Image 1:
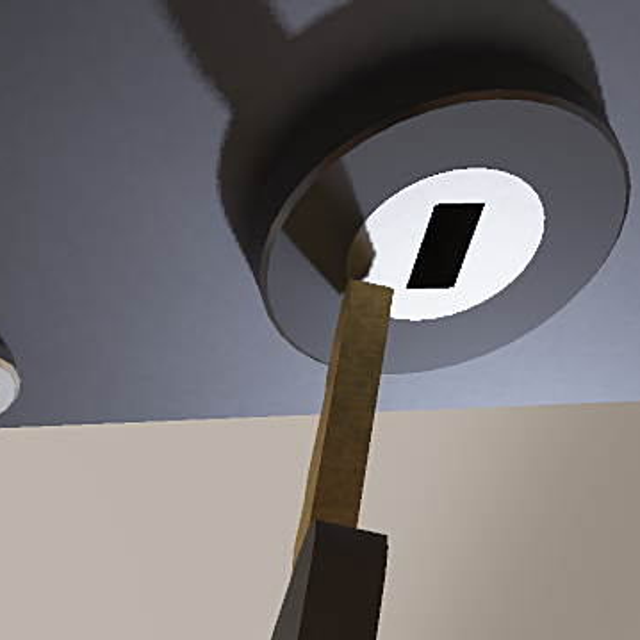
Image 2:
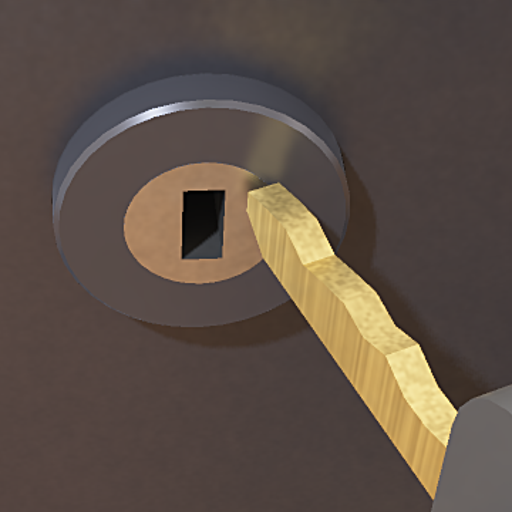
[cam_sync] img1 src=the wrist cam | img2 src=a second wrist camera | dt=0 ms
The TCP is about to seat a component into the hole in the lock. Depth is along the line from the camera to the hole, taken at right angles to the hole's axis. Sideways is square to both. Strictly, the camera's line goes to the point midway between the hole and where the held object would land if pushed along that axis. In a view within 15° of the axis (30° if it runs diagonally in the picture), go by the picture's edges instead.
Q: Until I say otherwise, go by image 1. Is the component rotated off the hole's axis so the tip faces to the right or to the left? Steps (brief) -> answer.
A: Tip at (365, 293)
20 mm back along its center line: (329, 510)
If it were straight, that would be at (452, 527)
The difference has a component of 107.3 px to the left
At about 17.89 px/mm, that's 107.3 / 17.89 = 6.0 mm
Its rear end leans asin(6.0 / 20) = 17° that way, so its tip points to the right
Answer: right

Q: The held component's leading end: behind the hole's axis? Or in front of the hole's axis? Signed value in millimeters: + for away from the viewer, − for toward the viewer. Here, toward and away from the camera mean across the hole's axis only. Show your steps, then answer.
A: Image 1: tip at (365, 293), hole at (444, 246)
Image 2: tip at (262, 196), hole at (202, 225)
Let g be the gap along the axis, d the offset away from image 1's camera, and s the offset to the right in image 1
s ≈ -5.4 mm
In image 1 it looks 0.7 mm out along the axis: 0.72 g + 0.69 d + 0.02 s = 0.7
In image 2 it looks -1.5 mm out along the axis: 0.67 g - 0.68 d + 0.29 s = -1.5
Solving: g = 0.6 mm, d = 0.5 mm
Answer: 0.5

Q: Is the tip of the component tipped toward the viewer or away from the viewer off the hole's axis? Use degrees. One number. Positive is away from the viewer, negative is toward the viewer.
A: 12

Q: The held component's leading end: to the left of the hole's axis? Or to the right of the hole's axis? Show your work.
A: Tip at (365, 293), hole at (444, 246)
Gap along the axis ≈ 0.6 mm
Pushed straight in, it lands at (363, 287)
Its miss has a component of 90.3 px to the left
Scale that way ≈ 16.59 px/mm
Offset = 90.3 / 16.59 = 5.4 mm
Answer: left
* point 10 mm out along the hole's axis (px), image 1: (490, 356)
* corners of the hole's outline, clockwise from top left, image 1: (434, 203), (485, 201), (453, 287), (404, 289)
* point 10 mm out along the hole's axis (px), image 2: (214, 316)
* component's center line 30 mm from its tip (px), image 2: (466, 478)
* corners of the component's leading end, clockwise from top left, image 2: (248, 192), (278, 182), (277, 201), (246, 211)
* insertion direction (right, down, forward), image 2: [-0.08, -0.79, 0.60]
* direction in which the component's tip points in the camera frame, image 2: [-0.44, -0.73, 0.52]
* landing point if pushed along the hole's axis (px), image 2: (261, 191)

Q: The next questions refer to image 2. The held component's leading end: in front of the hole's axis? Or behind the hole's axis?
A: in front
